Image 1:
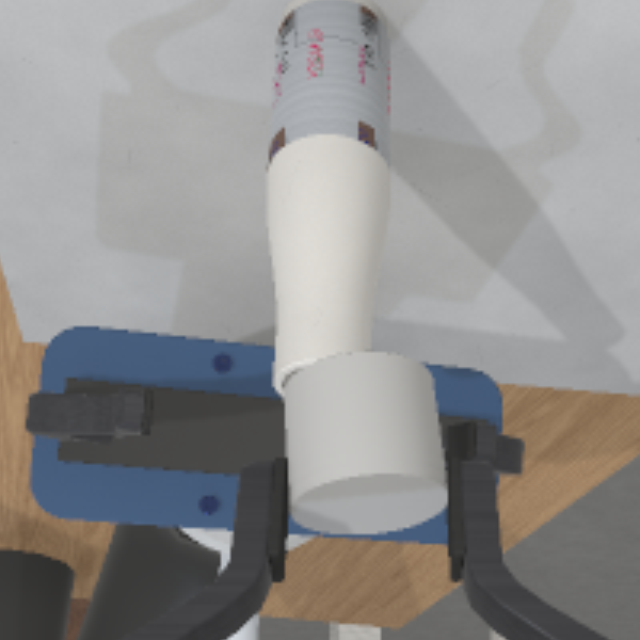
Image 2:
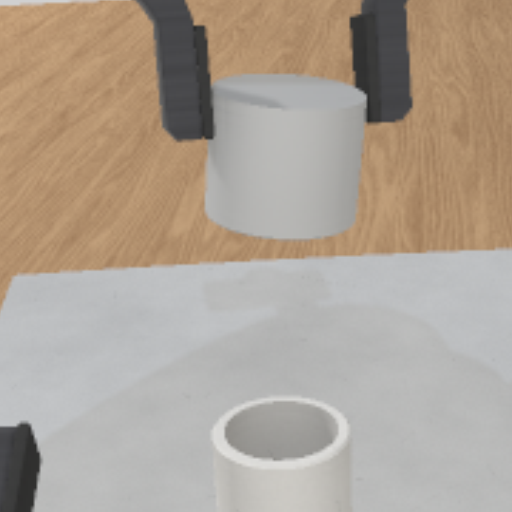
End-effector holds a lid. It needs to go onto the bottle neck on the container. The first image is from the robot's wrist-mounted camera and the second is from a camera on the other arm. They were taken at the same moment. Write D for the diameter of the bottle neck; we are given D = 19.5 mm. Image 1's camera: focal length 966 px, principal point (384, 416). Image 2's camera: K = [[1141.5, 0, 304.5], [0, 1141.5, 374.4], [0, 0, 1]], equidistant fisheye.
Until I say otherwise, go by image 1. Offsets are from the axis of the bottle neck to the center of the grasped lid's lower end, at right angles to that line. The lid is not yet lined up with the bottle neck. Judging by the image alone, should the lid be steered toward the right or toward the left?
Toward the left

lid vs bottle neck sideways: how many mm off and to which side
6 mm, right

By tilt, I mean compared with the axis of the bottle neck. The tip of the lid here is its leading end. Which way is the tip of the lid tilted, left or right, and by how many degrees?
Left, 6 degrees

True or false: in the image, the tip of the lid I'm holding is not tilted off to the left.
False

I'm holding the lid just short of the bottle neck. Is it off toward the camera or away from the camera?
It's off toward the camera.

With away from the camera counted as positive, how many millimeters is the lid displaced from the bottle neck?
-33 mm
